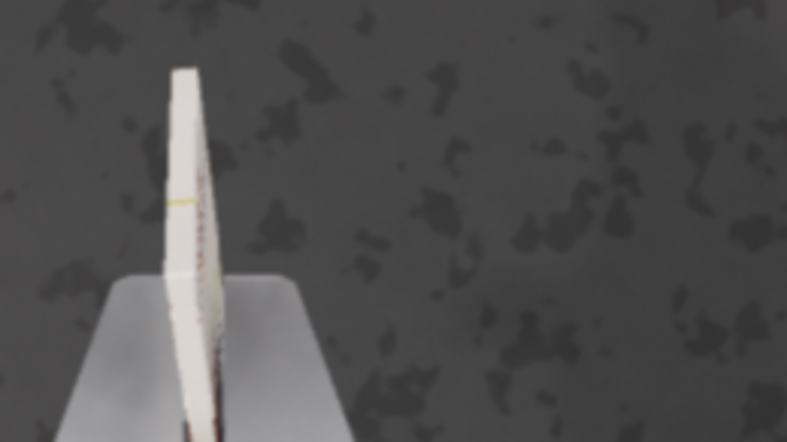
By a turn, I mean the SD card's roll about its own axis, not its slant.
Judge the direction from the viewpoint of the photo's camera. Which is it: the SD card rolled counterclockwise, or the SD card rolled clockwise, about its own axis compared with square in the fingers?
Counterclockwise
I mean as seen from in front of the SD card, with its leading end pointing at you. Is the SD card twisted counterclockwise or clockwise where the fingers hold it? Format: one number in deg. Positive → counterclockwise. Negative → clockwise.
-6
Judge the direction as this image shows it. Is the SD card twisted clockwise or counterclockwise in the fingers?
Counterclockwise
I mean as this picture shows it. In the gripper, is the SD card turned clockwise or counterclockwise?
Counterclockwise
